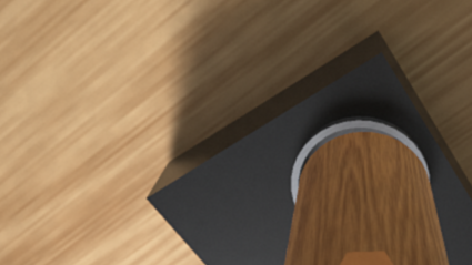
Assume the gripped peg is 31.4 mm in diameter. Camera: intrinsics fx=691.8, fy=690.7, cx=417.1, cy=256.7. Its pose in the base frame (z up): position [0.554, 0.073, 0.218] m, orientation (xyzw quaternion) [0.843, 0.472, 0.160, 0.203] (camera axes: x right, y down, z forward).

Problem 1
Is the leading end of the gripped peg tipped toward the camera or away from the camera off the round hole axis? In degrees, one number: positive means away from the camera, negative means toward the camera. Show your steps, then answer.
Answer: If it were straight, the gripped peg would be seen about 24° from end-on
It's seen about 24° from end-on
Its back end leans 24 - 24 = 0°
Answer: 0

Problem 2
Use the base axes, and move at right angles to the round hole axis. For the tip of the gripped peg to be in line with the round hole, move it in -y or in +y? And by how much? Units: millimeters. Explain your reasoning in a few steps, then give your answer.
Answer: Move right ≈ -0.9 mm, along [0.52, 0.86, 0.00]
Move away from the camera ≈ 13.4 mm, along [0.86, -0.52, 0.00]
y: -0.9 × 0.86 + 13.4 × -0.52 = -7.7 mm
Answer: -y, 7.7 mm

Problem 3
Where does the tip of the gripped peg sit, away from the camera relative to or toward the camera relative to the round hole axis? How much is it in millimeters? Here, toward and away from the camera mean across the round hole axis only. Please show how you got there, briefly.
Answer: Leading end at (364, 191), round hole at (361, 187)
Gap along the axis ≈ 33.0 mm
Pushed straight in, it lands at (363, 143)
Its miss has a component of 43.6 px toward the camera
Scale that way ≈ 3.26 px/mm
Offset = 43.6 / 3.26 = 13.4 mm
Answer: Toward, 13.4 mm

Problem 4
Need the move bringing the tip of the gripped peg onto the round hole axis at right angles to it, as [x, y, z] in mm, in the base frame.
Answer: [11.0, -7.7, 0.0]

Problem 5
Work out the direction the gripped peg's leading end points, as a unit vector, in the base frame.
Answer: [0.00, 0.00, -1.00]

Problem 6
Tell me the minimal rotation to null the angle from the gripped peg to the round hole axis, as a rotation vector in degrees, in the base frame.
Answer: [0, 0, 0]

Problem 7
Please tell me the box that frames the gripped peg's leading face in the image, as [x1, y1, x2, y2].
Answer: [307, 137, 421, 241]

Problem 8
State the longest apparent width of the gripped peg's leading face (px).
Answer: 114 px

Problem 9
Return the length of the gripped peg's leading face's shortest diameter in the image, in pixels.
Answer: 104 px

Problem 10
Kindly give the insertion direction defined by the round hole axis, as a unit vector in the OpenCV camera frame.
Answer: [-0.08, -0.49, 0.87]
